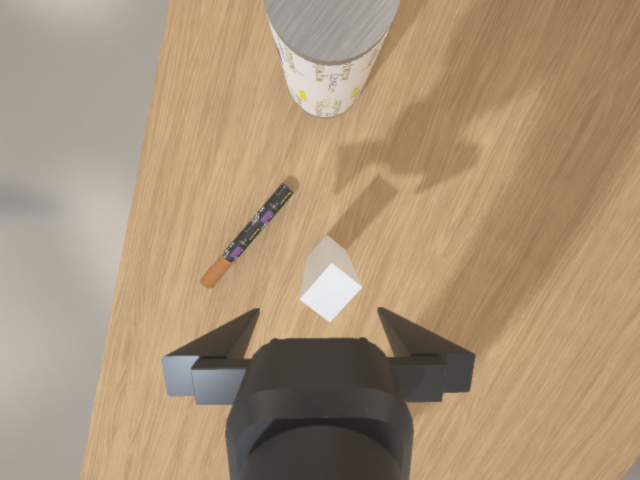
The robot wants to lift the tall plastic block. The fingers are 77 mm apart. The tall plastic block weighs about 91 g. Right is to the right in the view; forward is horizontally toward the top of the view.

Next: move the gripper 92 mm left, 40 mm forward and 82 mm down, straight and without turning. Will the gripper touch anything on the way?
Yes

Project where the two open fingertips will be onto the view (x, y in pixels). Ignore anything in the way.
(181, 229) and (262, 228)

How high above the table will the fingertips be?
33 mm

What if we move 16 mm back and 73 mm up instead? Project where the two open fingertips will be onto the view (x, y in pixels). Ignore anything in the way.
(215, 451) and (423, 448)

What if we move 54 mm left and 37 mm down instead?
(203, 287) and (299, 286)
